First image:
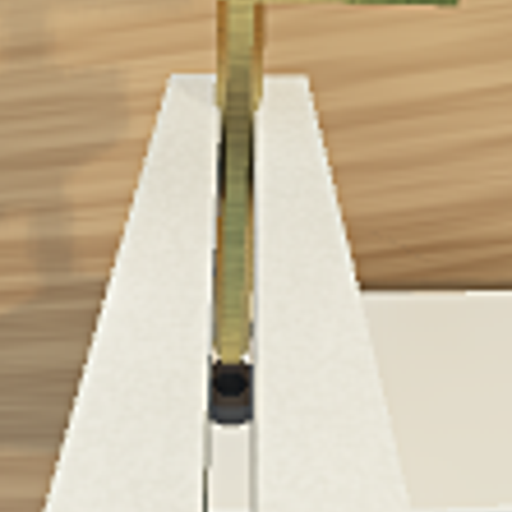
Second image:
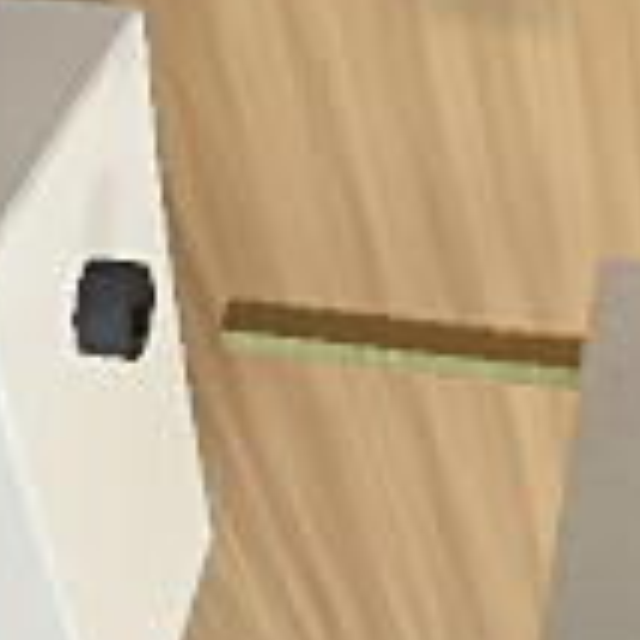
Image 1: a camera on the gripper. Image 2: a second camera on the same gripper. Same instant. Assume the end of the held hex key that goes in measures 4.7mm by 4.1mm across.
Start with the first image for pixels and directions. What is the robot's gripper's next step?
It's lined up and straight, so guide it straight in.
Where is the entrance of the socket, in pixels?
(230, 383)
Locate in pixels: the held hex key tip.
(231, 350)
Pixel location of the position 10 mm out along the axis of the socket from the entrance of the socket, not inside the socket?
(231, 340)
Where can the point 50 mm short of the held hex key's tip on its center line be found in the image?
(239, 51)
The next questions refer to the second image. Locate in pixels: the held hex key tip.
(226, 323)
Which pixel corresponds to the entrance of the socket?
(139, 312)
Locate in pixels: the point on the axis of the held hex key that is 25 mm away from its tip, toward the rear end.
(522, 357)
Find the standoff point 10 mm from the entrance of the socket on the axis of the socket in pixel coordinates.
(252, 326)
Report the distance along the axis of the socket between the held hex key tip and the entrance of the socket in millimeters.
8 mm
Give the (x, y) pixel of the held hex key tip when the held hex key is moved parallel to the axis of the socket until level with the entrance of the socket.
(139, 312)
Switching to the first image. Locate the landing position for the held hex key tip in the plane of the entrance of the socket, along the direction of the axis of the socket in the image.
(230, 383)
